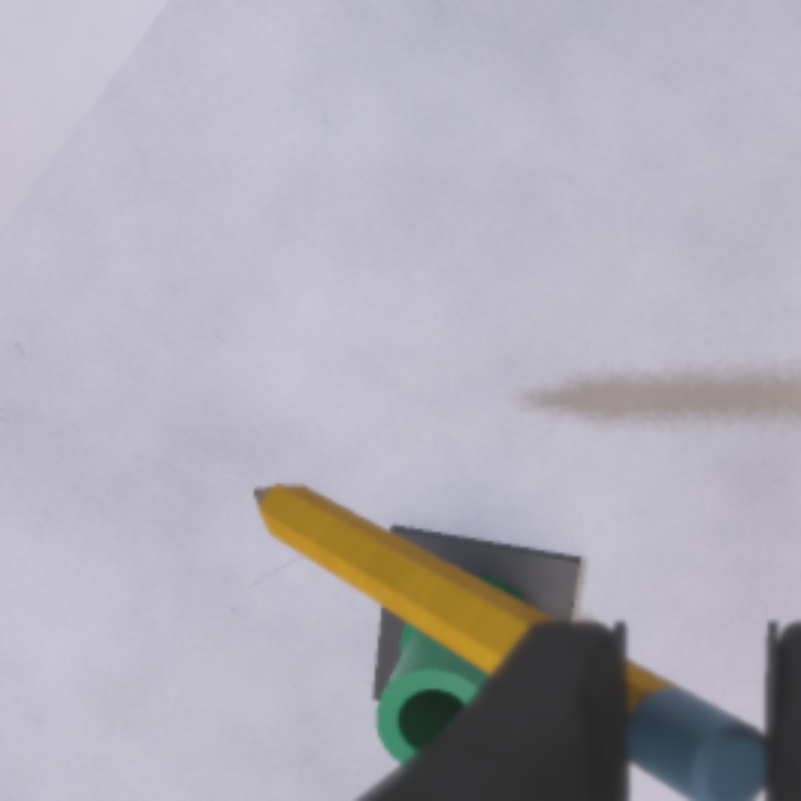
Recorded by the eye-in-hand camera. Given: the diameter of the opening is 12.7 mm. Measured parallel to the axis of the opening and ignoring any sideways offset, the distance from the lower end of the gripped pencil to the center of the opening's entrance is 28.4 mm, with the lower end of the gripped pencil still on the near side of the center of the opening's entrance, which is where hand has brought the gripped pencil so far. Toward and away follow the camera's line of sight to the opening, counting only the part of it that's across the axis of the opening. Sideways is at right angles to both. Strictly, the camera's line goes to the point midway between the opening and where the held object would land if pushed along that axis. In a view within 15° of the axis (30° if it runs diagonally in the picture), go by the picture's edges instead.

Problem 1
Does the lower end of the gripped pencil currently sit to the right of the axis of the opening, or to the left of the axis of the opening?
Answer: left

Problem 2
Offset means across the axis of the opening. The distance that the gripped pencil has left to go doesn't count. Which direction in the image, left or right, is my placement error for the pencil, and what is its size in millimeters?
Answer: Left, 41.2 mm

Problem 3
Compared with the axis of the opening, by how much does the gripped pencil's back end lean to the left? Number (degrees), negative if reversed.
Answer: -25

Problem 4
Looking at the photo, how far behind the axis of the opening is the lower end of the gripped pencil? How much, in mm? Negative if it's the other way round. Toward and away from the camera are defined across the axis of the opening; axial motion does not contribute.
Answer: -34.3

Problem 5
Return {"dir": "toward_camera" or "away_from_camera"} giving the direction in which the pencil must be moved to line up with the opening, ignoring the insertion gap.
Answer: {"dir": "away_from_camera"}

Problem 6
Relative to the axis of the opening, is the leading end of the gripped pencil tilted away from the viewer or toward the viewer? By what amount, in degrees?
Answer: away, 25 deg

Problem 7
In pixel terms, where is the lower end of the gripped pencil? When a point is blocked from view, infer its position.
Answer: (255, 491)

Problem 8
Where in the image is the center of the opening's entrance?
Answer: (435, 724)

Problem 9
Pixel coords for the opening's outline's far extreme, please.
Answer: (418, 751)

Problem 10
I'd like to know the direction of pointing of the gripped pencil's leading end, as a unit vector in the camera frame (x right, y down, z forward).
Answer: [-0.56, -0.24, 0.79]

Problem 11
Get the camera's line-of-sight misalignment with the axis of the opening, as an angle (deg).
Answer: 29 deg

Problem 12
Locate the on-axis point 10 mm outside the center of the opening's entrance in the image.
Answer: (424, 751)

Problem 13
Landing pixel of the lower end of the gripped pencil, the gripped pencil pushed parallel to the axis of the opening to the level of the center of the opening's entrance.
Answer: (307, 433)

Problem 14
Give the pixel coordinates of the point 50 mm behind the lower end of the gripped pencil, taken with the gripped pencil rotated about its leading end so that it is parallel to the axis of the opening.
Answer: (130, 633)
